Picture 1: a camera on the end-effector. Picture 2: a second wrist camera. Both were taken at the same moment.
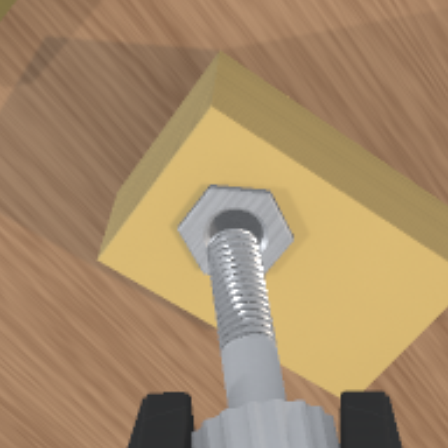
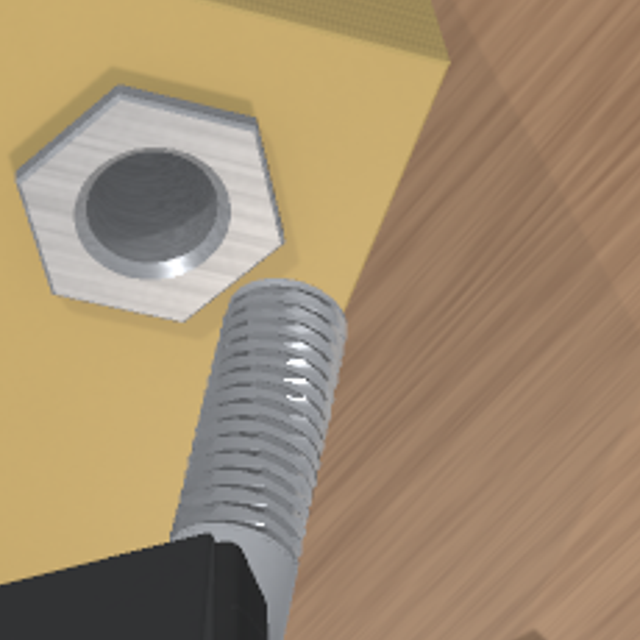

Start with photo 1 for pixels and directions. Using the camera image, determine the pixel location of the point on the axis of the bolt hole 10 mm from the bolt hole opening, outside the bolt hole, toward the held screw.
(233, 262)
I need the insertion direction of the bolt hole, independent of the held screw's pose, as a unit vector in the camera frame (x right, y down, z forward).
[-0.01, -0.55, 0.84]
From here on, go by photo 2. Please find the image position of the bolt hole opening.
(152, 214)
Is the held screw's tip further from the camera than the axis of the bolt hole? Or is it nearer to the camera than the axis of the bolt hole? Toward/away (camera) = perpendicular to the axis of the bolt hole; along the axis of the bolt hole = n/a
nearer
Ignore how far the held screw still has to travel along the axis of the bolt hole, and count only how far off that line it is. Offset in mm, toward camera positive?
1.6 mm
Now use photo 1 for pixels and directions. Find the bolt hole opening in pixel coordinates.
(235, 236)
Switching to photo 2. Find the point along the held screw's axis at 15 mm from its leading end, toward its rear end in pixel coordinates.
(253, 466)
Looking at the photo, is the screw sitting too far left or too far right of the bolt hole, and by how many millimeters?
Too far right, 10.0 mm
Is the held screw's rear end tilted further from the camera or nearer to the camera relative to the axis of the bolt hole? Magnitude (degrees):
13° further
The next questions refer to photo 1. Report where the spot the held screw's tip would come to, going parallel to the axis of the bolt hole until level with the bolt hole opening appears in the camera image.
(237, 193)
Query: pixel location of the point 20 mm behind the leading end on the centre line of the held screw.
(246, 332)
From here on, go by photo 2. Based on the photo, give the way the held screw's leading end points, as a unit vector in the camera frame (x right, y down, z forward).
[0.18, -0.77, 0.61]
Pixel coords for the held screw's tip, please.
(287, 316)
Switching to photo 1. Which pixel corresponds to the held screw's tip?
(232, 244)
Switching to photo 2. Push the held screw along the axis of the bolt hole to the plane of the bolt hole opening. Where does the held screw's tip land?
(265, 184)
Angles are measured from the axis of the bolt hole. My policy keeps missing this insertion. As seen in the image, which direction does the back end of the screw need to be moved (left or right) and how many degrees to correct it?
Right, 17 degrees
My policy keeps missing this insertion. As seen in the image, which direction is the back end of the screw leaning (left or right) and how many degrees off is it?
Left, 17 degrees
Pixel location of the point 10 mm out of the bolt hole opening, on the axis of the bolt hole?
(159, 280)
